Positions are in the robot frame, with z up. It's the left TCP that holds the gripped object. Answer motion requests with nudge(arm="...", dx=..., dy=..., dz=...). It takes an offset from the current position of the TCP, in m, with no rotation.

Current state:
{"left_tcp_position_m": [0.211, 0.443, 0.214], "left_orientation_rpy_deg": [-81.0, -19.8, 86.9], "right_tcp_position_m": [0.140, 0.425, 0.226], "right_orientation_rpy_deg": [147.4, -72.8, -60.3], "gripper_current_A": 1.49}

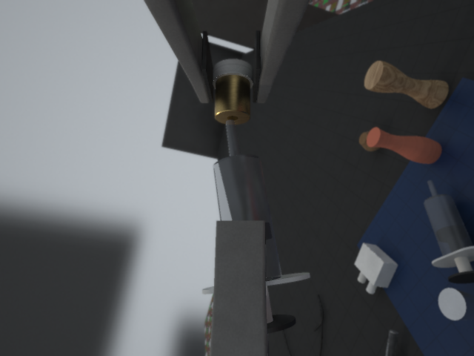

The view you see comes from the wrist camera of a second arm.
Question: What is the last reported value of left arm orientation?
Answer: [-81.0, -19.8, 86.9]
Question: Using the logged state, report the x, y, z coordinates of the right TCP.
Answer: [0.140, 0.425, 0.226]
